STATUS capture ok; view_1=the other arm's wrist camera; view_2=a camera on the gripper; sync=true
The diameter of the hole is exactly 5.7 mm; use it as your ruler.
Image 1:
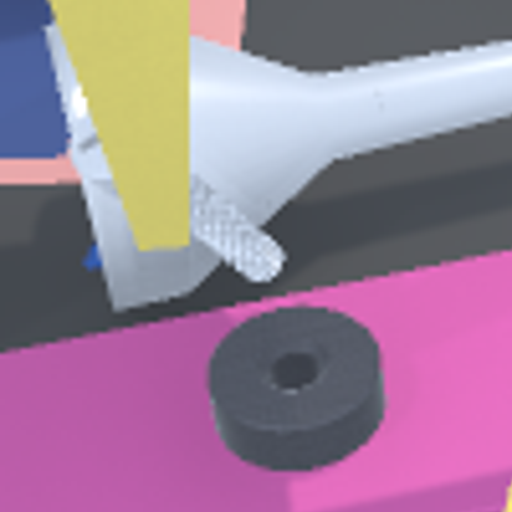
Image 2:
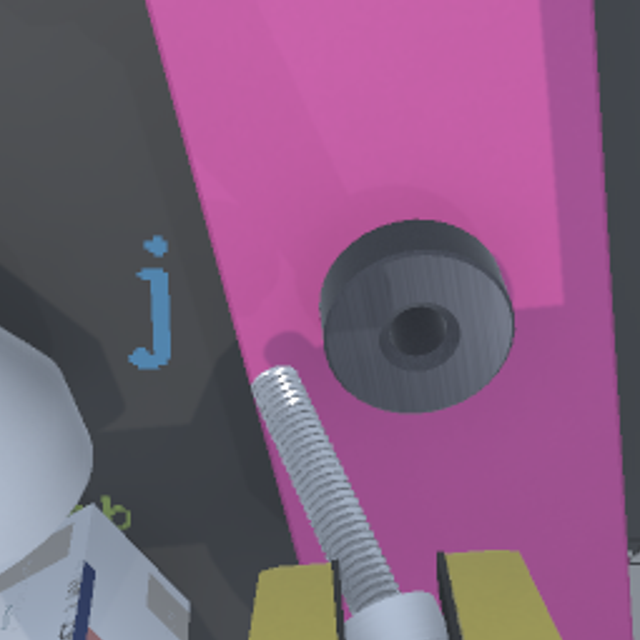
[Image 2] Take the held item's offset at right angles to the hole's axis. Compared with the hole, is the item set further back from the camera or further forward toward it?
Further back

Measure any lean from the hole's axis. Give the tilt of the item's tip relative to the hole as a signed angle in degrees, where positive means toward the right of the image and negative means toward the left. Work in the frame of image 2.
-16°

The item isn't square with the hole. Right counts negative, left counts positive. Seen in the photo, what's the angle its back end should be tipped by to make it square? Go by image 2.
16°

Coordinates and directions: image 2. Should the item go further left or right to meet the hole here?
right

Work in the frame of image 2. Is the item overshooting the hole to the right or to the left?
left

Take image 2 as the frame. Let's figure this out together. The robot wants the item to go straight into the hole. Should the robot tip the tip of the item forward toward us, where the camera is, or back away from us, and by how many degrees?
Back away from us, 25 degrees.

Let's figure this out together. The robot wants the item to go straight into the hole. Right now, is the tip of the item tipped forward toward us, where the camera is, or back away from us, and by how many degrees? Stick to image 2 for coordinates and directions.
Forward toward us, 25 degrees.

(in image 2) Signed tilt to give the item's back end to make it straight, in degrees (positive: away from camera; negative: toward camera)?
-25°
